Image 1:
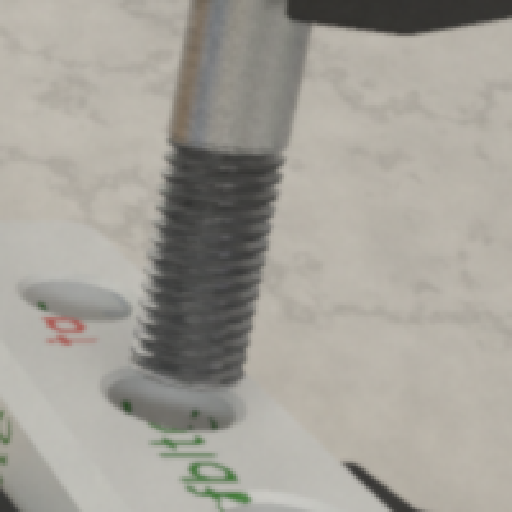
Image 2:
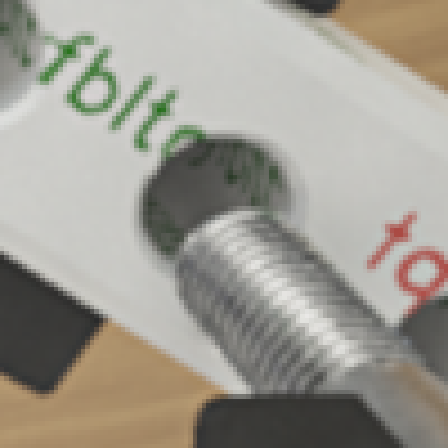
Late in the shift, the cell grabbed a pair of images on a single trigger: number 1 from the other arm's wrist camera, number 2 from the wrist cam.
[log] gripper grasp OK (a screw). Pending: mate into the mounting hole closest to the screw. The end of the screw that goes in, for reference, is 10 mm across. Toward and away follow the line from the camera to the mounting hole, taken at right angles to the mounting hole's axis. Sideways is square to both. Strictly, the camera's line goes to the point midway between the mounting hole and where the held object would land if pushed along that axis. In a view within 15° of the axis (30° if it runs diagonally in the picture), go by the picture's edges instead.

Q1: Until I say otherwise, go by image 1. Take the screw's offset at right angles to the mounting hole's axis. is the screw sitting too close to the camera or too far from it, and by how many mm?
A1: too far from the camera, 4 mm
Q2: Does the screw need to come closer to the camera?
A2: Yes.
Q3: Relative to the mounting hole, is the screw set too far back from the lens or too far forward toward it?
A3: Too far back from the lens, 4 mm.
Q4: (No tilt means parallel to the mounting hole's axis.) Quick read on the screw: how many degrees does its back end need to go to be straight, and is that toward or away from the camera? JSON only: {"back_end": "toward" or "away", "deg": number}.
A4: {"back_end": "toward", "deg": 6}
